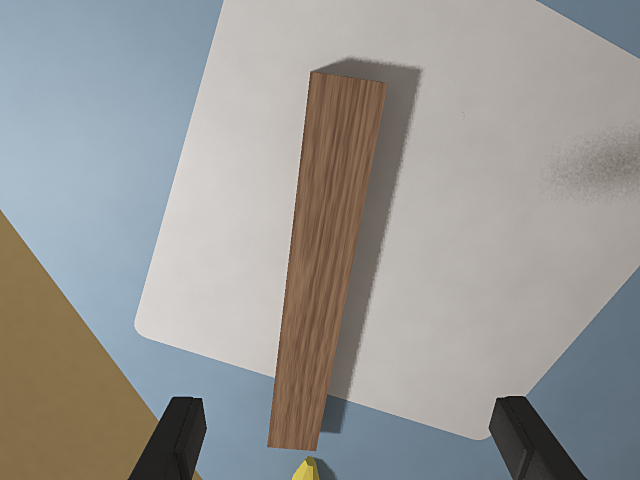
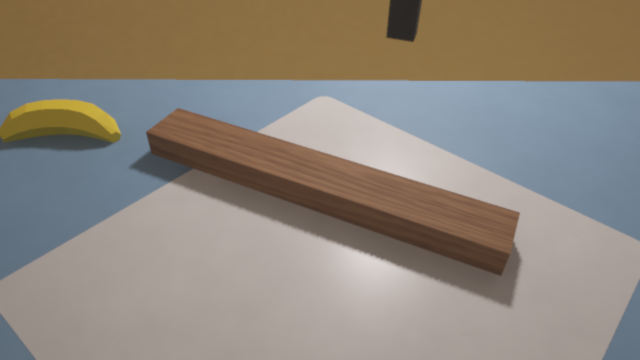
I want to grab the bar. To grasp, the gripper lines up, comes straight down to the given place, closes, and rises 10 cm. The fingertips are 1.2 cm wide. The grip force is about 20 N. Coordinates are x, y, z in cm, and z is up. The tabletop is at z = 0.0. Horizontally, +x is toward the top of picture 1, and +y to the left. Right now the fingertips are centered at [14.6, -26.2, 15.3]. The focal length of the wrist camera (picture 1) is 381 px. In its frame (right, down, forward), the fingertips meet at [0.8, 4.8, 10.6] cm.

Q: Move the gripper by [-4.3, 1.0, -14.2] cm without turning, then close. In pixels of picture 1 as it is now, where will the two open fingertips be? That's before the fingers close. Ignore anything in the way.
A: [254, 282] and [374, 282]

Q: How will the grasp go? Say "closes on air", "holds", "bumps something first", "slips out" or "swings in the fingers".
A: holds
